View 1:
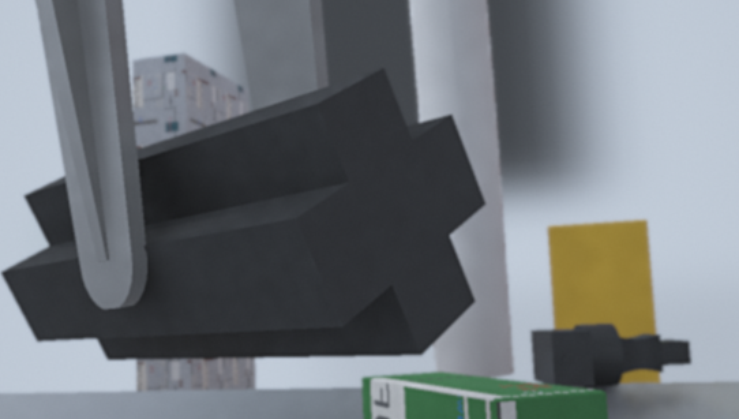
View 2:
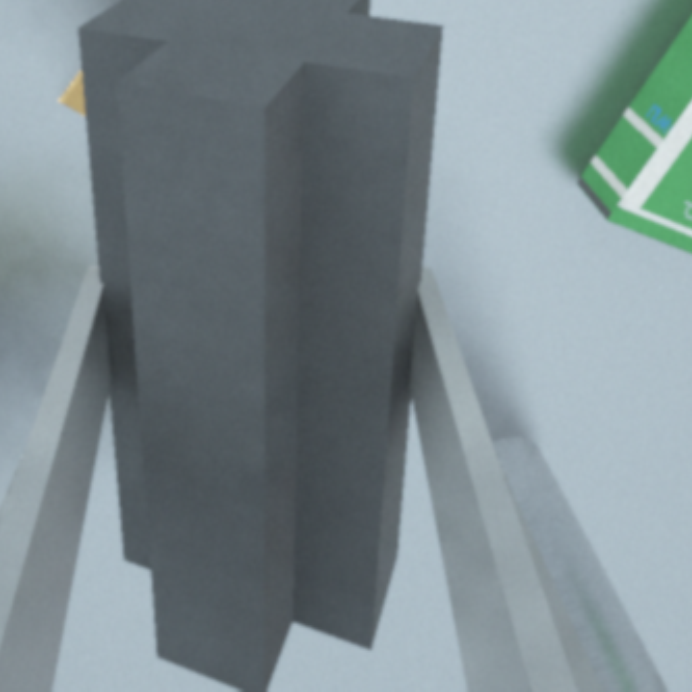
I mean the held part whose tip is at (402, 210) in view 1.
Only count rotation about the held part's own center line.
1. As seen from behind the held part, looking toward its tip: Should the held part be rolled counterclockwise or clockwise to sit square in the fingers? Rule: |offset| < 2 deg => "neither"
counterclockwise
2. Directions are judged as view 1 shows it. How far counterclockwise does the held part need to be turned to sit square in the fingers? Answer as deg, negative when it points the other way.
-21
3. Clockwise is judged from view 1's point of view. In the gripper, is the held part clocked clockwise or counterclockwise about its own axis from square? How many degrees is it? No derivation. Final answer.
counterclockwise, 21 deg
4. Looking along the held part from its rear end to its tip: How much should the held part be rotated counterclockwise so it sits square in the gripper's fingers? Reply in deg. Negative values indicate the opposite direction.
21
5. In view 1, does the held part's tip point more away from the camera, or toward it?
toward
